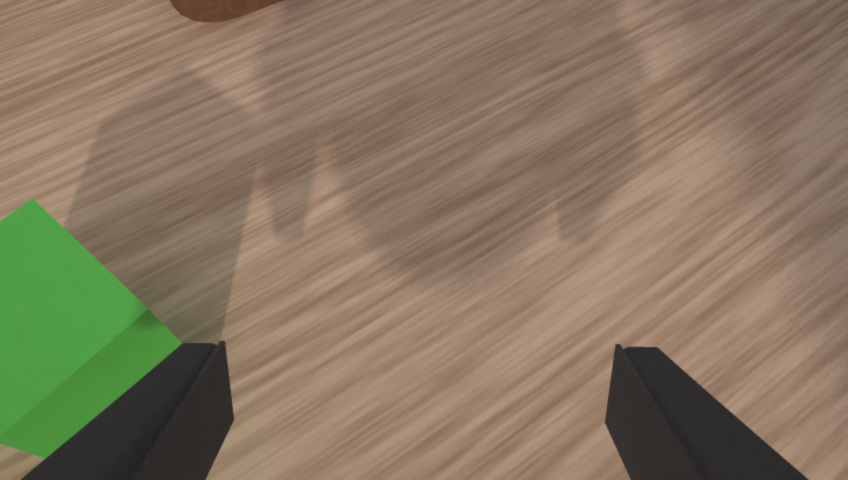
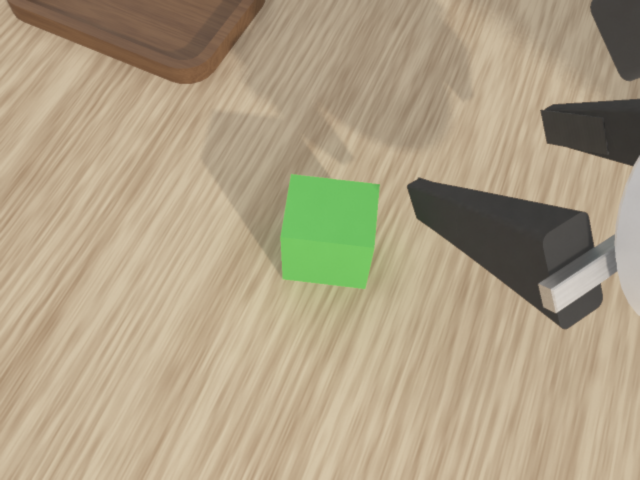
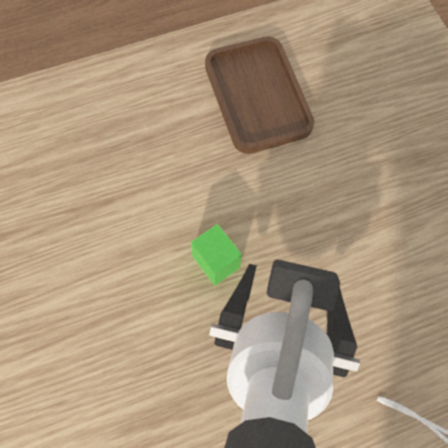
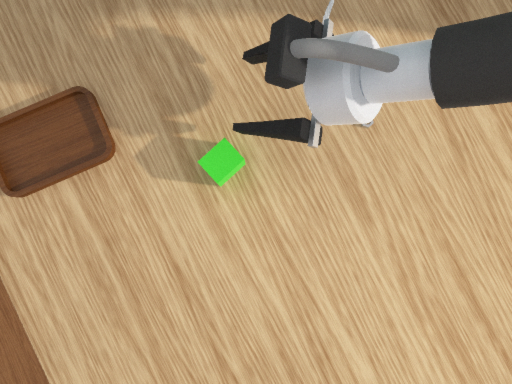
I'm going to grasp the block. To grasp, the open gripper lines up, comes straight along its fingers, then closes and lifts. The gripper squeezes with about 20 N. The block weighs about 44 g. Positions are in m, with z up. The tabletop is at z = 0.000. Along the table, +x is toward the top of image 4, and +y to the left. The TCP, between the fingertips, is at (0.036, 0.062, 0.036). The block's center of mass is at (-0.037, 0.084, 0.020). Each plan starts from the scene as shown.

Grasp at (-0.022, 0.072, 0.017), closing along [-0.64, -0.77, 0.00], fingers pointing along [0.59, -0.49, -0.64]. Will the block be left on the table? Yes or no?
No

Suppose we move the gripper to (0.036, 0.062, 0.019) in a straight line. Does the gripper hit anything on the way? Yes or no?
No

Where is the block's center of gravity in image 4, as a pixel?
(222, 163)

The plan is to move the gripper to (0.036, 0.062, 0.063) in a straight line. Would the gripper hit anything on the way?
No.

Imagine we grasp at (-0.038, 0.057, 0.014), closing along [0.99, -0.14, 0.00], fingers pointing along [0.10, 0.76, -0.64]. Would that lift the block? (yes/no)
no

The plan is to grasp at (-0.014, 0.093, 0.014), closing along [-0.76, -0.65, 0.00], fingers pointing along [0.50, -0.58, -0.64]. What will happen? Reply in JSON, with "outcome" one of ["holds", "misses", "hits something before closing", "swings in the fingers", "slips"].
{"outcome": "hits something before closing"}

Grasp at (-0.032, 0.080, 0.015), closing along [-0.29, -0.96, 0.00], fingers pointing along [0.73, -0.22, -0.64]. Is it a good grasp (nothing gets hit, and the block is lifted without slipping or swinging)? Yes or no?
Yes

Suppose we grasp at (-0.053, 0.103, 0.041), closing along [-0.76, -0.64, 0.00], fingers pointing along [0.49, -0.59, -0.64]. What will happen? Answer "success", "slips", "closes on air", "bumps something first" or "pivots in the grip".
closes on air

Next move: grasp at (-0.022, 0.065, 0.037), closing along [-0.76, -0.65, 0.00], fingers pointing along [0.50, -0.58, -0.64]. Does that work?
Yes

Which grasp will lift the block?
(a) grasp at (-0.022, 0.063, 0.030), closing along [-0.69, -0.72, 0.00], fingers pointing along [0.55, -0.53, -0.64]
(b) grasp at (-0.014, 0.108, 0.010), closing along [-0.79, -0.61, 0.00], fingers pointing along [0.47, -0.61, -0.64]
(a)
